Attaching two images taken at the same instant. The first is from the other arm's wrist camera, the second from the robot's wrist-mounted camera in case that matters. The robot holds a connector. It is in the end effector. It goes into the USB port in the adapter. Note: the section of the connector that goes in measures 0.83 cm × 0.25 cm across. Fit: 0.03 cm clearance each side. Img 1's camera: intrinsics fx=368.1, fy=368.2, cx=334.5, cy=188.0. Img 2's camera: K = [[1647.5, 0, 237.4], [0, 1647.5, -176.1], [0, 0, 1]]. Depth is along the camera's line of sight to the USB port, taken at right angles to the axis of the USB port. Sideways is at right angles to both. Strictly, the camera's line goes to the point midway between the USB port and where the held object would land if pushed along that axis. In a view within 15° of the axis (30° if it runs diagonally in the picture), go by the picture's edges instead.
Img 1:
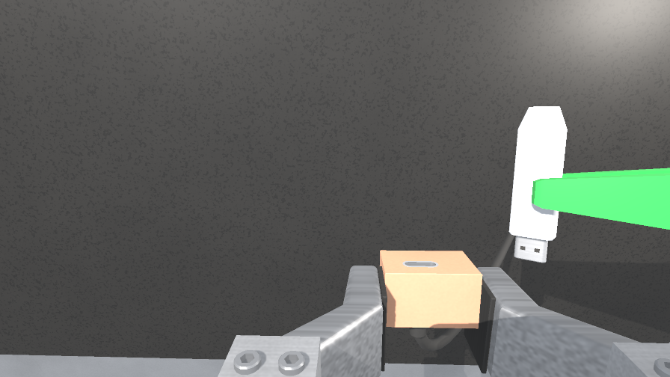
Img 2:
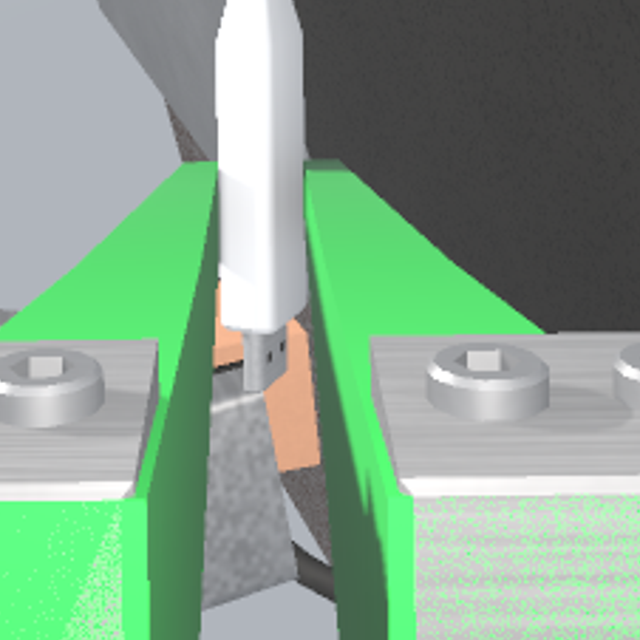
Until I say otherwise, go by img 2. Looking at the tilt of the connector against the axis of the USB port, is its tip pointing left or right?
Left
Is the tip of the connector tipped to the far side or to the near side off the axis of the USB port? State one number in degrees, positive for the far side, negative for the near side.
1
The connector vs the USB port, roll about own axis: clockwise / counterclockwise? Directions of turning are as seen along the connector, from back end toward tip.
Clockwise
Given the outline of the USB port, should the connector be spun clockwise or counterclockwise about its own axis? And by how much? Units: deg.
Counterclockwise, 36°
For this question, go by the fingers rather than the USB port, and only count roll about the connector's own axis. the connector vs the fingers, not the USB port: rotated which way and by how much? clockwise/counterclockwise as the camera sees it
clockwise, 23°
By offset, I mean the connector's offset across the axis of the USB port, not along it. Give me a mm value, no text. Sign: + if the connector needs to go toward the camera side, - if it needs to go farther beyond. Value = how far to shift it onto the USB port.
-30.9
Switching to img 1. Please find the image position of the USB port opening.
(420, 264)
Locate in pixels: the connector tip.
(529, 259)
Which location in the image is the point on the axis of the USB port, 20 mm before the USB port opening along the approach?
(423, 195)
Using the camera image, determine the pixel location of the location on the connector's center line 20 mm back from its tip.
(536, 190)
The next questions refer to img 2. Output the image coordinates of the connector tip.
(265, 380)
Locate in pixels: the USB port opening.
(194, 310)
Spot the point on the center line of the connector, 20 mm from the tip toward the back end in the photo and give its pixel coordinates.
(262, 197)
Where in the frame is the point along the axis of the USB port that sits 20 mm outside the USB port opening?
(178, 154)
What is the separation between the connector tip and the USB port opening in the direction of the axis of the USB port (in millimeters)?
0.8 mm
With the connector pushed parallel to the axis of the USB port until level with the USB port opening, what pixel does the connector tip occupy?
(266, 388)
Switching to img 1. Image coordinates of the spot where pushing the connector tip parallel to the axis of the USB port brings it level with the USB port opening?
(529, 262)
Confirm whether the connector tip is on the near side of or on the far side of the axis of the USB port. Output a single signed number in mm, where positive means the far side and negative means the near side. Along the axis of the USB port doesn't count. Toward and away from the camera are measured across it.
12.8
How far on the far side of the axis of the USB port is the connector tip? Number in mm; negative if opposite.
12.8
